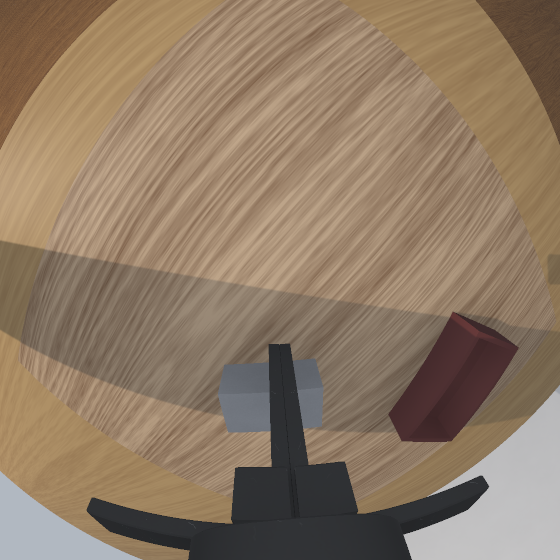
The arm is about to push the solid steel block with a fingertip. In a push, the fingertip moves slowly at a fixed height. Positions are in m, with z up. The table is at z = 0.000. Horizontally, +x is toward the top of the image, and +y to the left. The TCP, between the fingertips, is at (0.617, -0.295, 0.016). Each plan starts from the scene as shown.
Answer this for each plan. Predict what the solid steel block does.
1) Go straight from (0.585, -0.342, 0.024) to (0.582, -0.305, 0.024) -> It slides along with almost no turn.
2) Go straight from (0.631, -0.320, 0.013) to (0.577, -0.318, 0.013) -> It slides, and turns clockwise by about 35° (seen from above).
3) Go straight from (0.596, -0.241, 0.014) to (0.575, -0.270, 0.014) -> It slides, and turns counterclockwise by about 10° (seen from above).
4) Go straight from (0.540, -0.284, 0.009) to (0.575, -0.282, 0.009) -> It slides, and turns clockwise by about 15° (seen from above).
